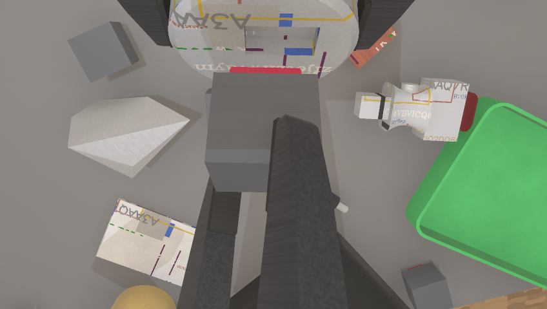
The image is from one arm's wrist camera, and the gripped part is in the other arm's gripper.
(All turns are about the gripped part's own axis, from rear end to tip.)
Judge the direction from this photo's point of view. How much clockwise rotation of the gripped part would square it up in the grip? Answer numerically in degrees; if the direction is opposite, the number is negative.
27
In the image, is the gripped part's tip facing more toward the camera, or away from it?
away
